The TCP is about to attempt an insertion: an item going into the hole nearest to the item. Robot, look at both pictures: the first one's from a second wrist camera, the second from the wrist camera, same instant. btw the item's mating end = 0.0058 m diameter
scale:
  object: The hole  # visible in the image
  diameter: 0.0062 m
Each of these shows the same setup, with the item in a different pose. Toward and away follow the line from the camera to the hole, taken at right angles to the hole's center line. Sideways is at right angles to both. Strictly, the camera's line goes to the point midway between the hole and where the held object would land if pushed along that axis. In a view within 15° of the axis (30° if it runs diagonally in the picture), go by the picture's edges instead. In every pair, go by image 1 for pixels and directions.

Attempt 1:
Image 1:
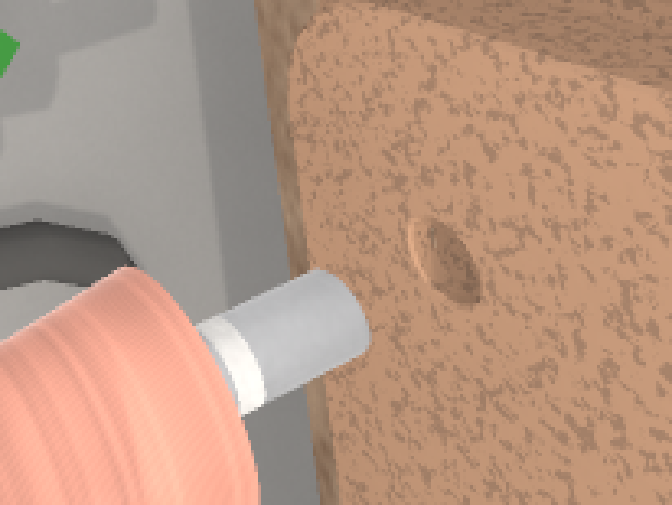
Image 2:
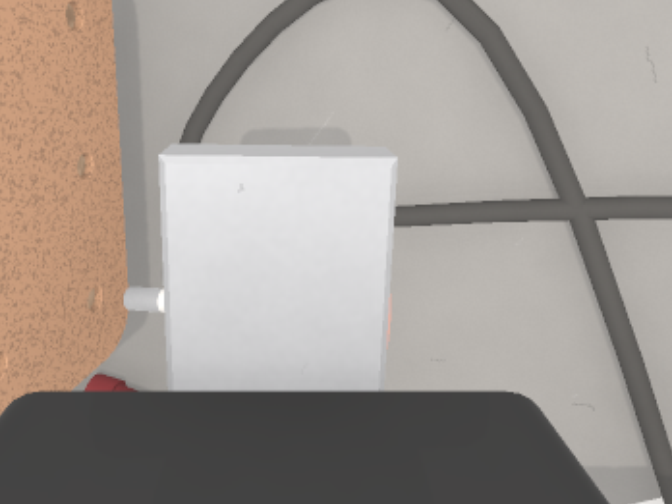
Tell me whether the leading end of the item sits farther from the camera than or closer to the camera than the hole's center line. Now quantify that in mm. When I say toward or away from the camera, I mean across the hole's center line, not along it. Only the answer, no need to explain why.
farther, 1 mm
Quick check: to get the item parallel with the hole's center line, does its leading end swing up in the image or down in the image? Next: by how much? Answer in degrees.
down, 5 deg

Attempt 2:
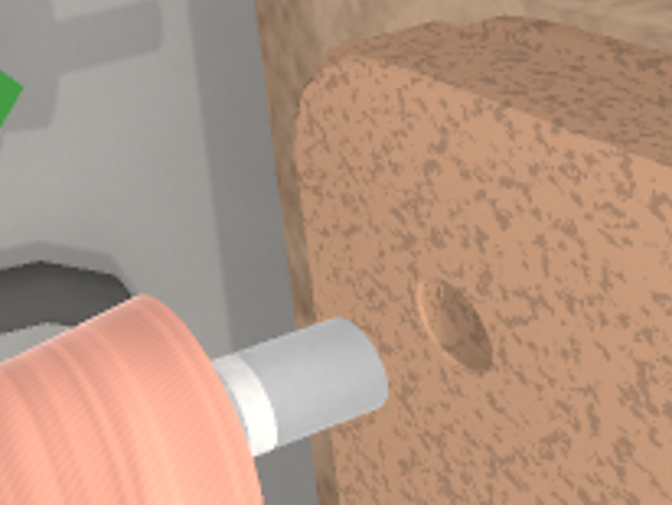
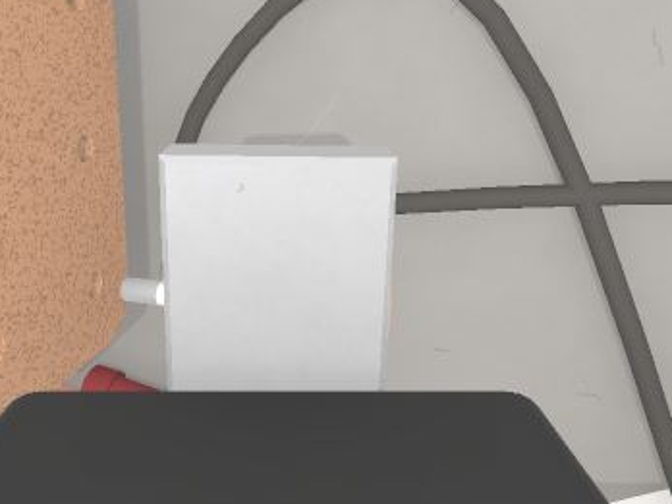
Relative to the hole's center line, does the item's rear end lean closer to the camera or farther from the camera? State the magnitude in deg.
0 deg
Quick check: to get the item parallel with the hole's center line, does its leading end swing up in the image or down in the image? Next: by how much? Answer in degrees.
0 deg

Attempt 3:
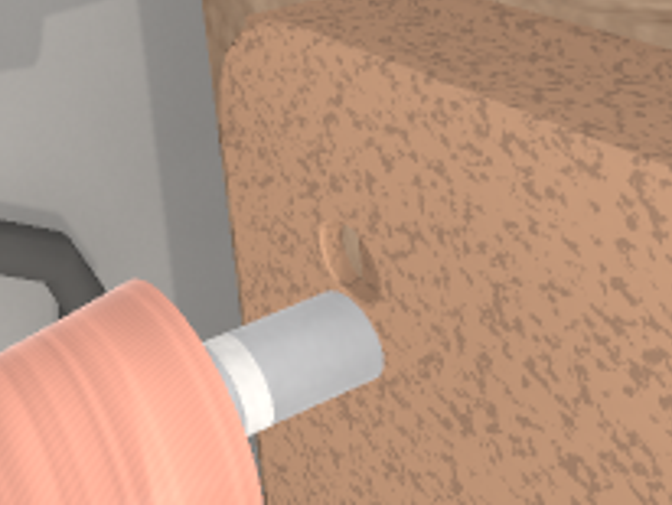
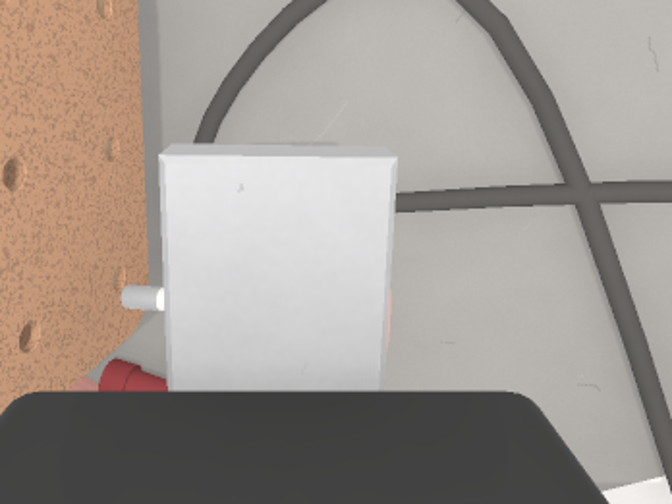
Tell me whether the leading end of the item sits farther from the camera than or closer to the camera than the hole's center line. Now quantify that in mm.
closer, 7 mm
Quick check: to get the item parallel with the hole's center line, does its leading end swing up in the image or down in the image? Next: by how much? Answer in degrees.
down, 3 deg

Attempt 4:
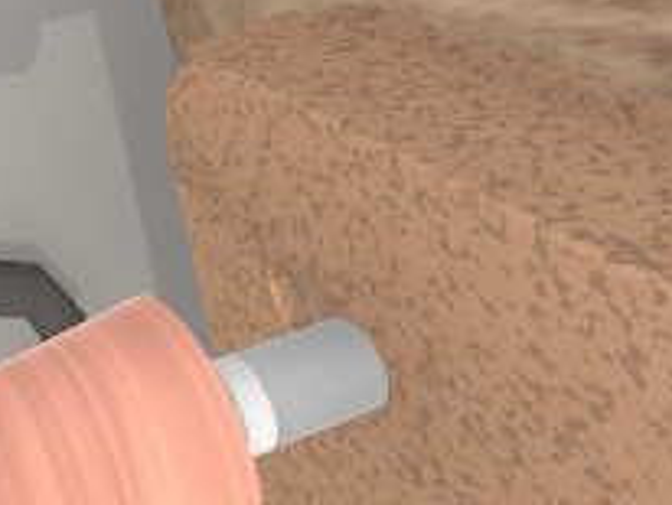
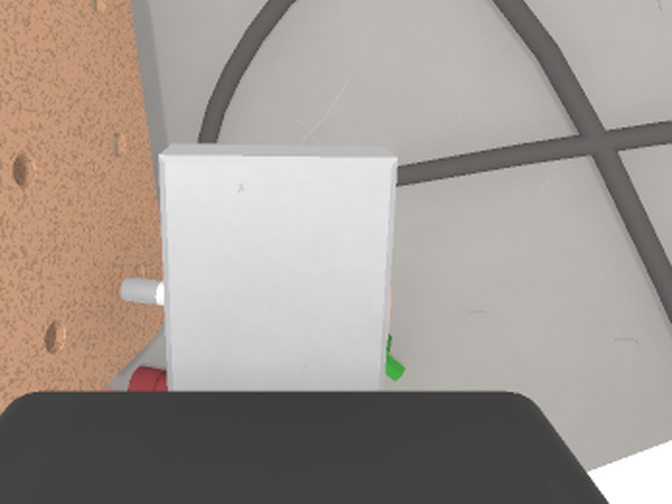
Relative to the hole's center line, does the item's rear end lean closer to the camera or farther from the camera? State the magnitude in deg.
closer, 5 deg
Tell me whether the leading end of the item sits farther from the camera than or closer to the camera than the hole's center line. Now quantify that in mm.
closer, 6 mm
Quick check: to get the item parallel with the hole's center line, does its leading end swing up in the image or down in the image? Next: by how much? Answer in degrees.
up, 4 deg

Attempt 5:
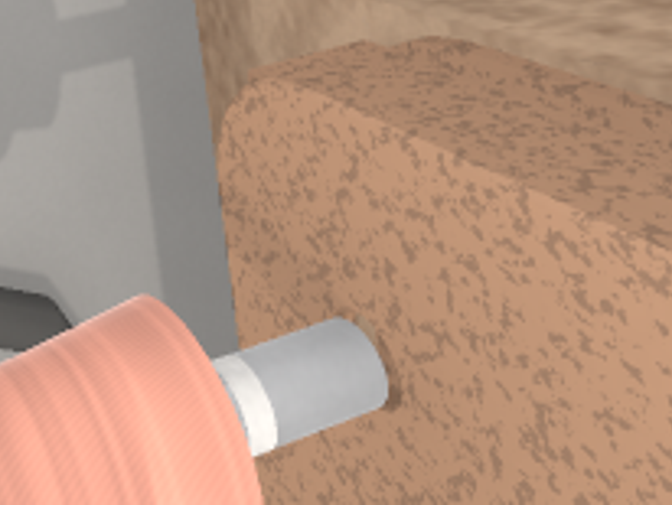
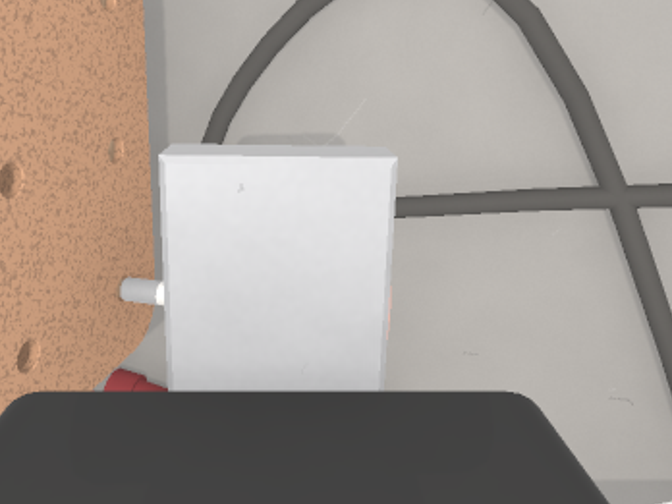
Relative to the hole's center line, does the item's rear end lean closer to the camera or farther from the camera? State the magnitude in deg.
0 deg
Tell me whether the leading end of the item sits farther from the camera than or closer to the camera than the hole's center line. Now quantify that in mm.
0 mm
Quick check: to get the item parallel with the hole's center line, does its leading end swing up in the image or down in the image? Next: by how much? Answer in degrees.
0 deg

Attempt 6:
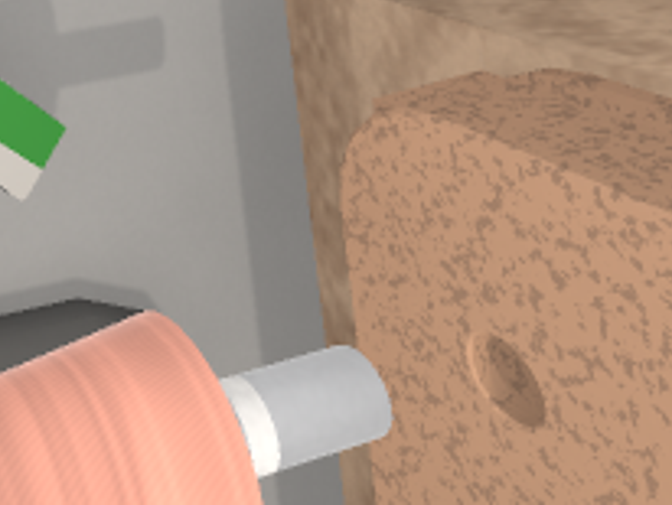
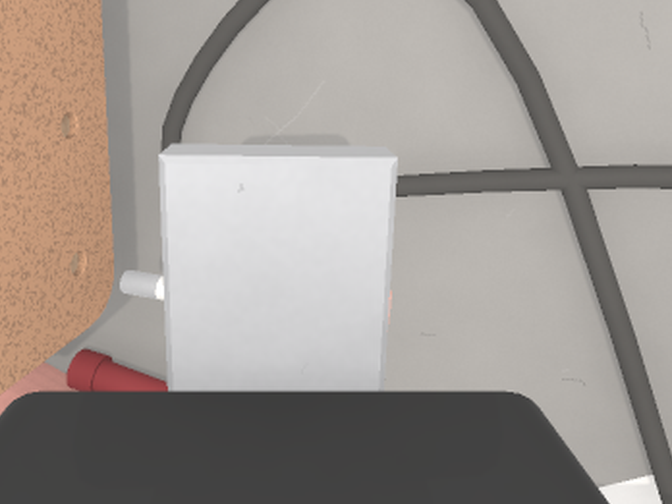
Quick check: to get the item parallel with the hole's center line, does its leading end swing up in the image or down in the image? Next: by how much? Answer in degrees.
up, 2 deg
